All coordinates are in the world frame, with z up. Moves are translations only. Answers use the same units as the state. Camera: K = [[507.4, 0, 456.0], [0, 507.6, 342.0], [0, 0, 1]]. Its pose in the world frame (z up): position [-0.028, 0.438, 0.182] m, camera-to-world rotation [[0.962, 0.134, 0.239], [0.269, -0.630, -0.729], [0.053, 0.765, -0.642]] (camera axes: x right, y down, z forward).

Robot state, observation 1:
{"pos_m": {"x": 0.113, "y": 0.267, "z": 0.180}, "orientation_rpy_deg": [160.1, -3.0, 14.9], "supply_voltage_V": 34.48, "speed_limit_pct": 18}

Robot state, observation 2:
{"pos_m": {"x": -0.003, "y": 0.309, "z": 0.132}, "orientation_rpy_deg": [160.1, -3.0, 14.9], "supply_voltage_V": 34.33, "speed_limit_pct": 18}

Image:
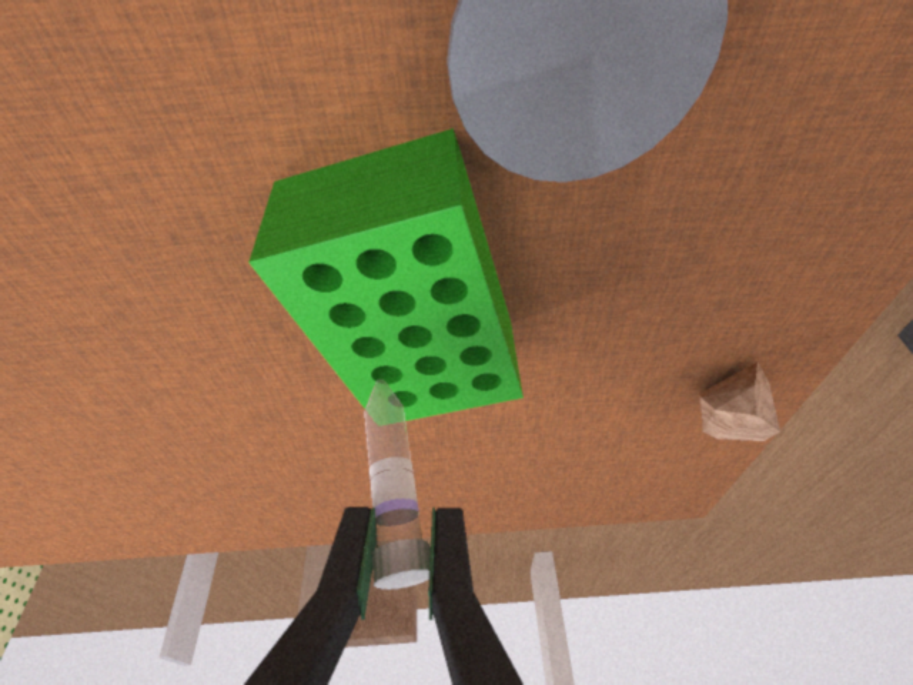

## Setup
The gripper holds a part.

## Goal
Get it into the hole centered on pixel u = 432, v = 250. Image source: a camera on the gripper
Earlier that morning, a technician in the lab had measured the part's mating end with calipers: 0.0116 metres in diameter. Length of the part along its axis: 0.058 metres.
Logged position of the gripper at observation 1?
{"x": 0.113, "y": 0.267, "z": 0.180}
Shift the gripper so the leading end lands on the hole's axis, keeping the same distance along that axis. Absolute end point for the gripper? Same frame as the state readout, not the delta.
{"x": 0.010, "y": 0.330, "z": 0.132}
